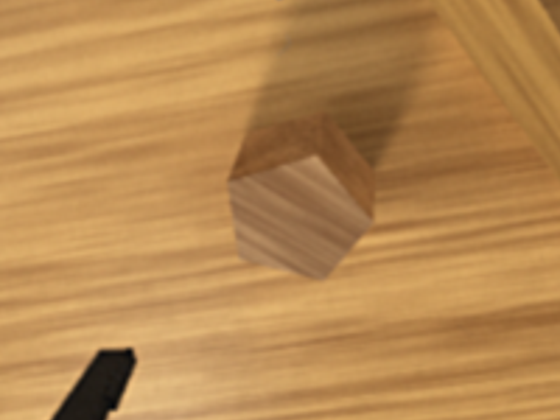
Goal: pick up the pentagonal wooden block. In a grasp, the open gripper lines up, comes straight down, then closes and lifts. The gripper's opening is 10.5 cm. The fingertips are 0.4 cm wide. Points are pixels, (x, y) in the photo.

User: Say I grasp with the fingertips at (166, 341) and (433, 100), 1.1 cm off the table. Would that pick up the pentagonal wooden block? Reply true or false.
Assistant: true
